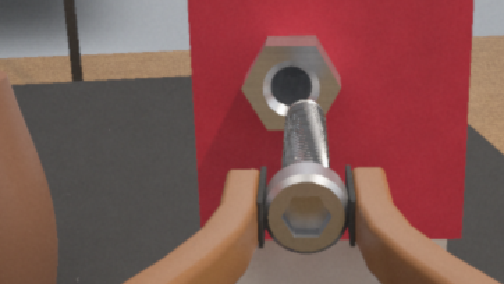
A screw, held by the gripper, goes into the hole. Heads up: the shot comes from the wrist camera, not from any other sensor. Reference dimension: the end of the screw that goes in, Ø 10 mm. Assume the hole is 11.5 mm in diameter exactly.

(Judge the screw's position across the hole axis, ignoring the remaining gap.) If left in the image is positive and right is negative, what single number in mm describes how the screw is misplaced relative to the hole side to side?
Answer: -4.2 mm

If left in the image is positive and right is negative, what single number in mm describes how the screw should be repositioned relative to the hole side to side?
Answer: +4.2 mm

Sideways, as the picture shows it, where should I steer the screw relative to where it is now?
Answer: Further left
